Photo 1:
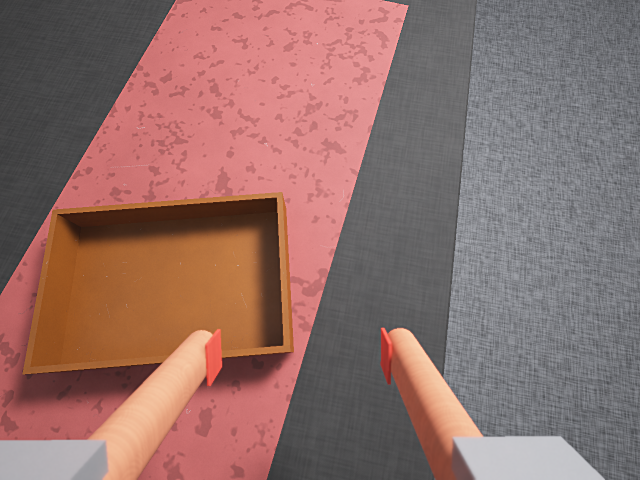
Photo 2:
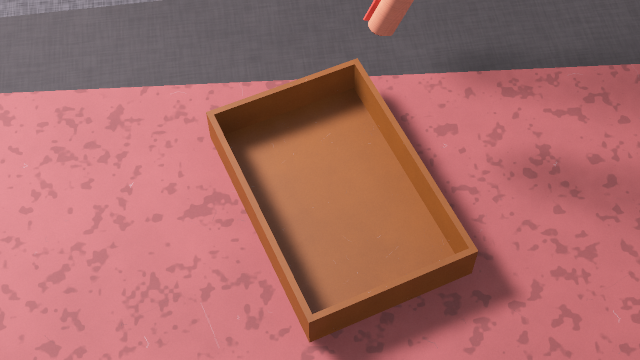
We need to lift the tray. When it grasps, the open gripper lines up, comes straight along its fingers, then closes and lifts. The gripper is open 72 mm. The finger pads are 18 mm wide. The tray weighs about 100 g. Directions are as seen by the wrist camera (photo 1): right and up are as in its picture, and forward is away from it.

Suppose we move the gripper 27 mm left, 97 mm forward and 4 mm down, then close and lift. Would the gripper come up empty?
Yes

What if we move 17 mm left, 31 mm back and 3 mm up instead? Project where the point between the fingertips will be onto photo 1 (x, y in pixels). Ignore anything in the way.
[249, 365]

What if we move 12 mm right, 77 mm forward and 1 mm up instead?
[325, 310]

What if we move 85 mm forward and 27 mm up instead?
[307, 270]

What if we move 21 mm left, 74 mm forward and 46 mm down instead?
[275, 381]
